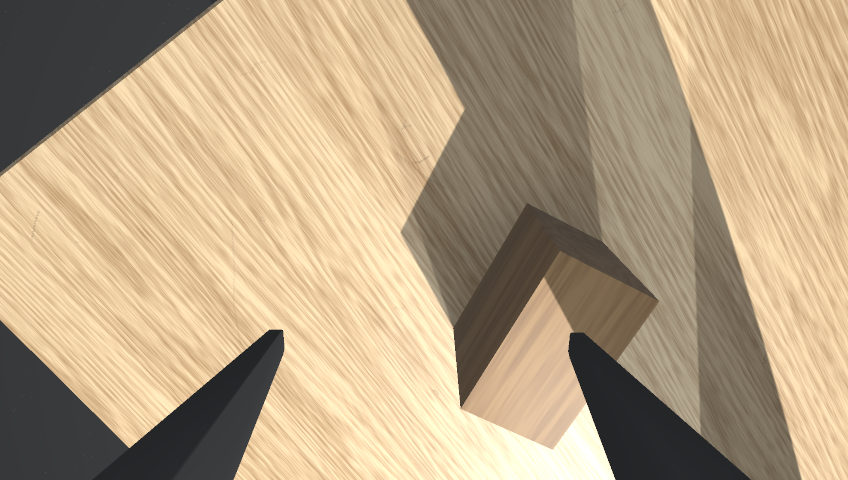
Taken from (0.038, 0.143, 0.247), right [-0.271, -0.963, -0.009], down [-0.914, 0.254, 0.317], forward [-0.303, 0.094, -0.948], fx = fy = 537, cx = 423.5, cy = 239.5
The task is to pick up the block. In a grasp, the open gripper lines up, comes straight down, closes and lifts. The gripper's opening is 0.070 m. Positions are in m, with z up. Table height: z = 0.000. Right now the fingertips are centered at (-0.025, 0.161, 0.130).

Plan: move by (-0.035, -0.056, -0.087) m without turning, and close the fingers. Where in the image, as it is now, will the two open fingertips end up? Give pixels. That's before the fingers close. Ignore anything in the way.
(496, 275) and (667, 277)

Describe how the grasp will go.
It's held firmly, and lifts cleanly.
